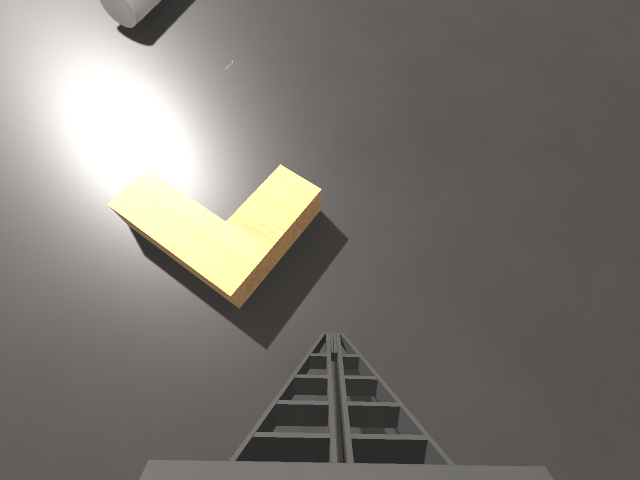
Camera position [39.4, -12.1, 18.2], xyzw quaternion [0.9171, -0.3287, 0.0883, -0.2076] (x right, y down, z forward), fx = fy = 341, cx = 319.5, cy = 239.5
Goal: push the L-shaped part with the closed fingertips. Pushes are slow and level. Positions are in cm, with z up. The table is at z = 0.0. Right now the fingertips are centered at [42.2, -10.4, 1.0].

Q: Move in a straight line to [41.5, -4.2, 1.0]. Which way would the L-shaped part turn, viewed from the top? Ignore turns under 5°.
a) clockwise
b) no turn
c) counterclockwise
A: b

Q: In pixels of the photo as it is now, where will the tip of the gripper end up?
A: [247, 254]

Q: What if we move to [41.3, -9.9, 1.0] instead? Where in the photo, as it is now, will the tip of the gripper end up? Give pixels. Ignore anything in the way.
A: [311, 340]
